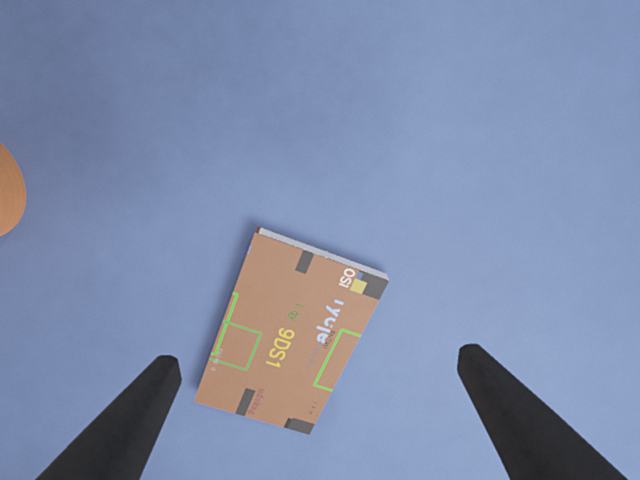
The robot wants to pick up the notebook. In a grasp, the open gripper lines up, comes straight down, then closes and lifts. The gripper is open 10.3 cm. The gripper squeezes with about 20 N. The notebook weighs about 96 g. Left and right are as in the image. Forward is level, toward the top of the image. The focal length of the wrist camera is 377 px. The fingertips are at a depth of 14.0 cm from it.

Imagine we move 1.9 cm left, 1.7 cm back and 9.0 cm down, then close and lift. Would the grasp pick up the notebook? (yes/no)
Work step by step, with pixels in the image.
Open fingertips: (201, 292) and (370, 286)
Their height above the table: 0.6 cm
Way in: a finger hits the notebook at (375, 281).
Answer: no

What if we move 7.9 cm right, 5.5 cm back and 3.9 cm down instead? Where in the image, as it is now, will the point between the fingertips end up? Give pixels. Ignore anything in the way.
(468, 398)

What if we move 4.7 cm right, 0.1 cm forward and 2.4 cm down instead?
(427, 323)

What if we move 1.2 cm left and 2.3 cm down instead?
(291, 328)
